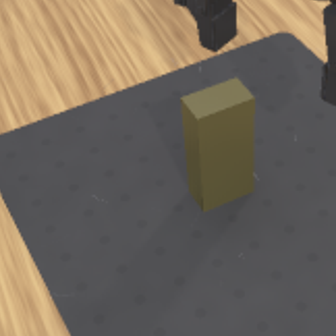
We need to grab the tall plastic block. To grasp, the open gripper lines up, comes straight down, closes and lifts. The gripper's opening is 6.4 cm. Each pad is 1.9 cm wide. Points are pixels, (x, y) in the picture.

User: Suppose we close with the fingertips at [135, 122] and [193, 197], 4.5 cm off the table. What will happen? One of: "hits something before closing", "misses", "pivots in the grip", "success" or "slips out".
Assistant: misses
